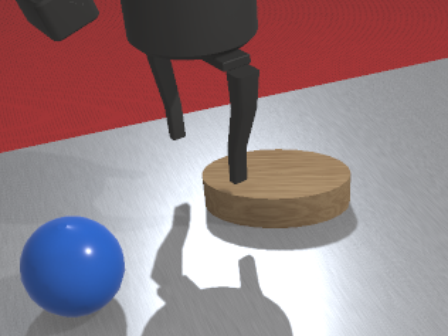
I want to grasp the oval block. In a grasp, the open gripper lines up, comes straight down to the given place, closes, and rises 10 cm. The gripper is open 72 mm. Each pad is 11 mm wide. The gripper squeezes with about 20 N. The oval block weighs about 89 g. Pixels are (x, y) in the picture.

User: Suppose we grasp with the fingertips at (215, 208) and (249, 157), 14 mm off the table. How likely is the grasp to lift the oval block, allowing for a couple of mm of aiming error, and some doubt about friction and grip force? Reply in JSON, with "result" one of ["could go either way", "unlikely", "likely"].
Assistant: {"result": "could go either way"}
